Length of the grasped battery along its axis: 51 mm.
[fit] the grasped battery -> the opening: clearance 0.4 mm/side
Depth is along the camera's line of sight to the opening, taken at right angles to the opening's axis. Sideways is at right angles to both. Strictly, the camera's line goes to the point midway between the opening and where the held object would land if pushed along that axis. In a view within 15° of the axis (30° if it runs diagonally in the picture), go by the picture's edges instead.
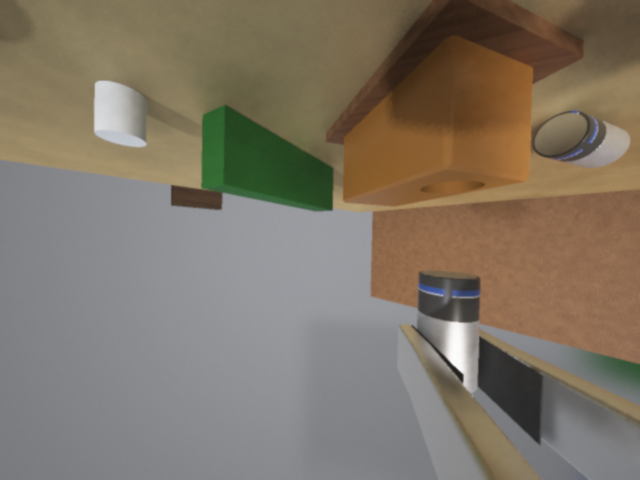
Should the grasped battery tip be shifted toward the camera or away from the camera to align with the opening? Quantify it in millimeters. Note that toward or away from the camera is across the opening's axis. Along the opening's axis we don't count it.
Hard to tell from this view: probably between 5.0 mm toward and 6.0 mm away. I'd look again from closer, or from another side.

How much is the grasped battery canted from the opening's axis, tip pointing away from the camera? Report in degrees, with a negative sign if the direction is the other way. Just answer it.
0

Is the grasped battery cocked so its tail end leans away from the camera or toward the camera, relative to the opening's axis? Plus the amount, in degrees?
0°

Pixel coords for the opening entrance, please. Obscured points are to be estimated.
(450, 187)

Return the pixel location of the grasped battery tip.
(447, 274)

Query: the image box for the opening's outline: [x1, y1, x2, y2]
[420, 180, 485, 193]

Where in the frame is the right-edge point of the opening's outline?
(484, 185)

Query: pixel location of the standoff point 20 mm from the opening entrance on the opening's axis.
(449, 229)

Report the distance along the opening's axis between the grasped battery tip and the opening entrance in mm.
41.7 mm

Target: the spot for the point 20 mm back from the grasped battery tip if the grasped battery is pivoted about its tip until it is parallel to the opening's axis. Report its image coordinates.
(446, 315)

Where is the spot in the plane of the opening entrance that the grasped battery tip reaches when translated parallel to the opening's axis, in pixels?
(450, 187)

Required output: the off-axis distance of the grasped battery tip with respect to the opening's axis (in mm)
0.2
